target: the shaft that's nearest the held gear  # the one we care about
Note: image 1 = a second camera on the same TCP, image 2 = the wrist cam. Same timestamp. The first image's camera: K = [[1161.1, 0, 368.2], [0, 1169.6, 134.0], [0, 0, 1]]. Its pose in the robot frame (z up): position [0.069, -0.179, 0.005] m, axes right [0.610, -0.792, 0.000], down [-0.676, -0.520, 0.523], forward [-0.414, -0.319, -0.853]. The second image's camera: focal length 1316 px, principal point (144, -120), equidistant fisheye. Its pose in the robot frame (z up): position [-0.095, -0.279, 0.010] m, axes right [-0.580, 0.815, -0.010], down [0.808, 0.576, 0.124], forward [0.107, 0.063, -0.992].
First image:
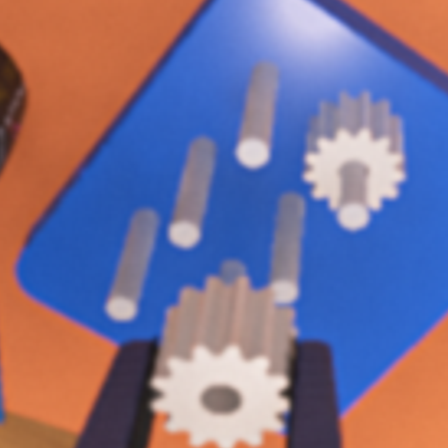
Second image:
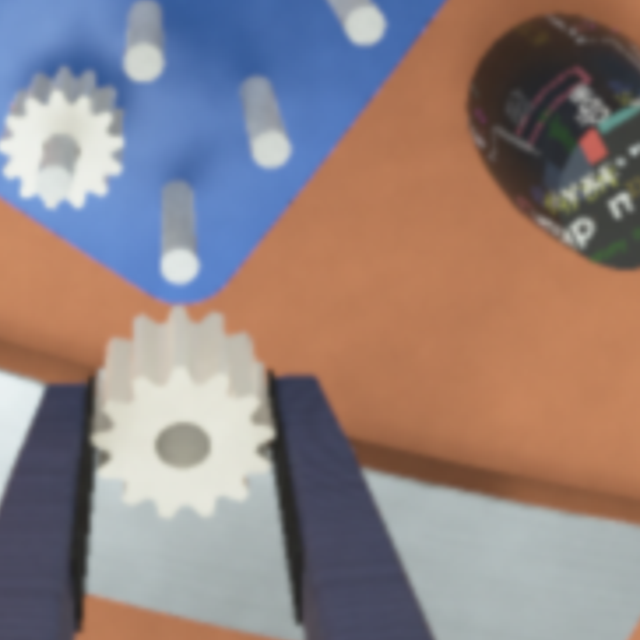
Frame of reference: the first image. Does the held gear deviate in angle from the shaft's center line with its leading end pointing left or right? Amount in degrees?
0°
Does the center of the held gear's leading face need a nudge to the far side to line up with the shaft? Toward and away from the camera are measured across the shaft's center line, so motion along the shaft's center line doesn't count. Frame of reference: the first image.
No
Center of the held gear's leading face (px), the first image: (232, 327)
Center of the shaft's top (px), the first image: (252, 153)
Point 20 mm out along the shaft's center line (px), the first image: (242, 218)
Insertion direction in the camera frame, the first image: [0.00, -0.52, 0.85]
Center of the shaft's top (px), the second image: (179, 266)
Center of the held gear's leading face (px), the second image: (181, 379)
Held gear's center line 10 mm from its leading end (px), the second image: (182, 422)
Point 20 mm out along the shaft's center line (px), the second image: (181, 325)
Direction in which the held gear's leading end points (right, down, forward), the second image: [0.01, -0.12, 0.99]
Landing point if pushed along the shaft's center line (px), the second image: (176, 243)
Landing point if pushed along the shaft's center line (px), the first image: (255, 171)
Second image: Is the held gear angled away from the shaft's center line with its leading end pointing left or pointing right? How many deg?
0°
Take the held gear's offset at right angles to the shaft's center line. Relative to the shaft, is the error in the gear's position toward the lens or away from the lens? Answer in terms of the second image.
Toward the lens
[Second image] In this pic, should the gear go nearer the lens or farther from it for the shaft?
Farther
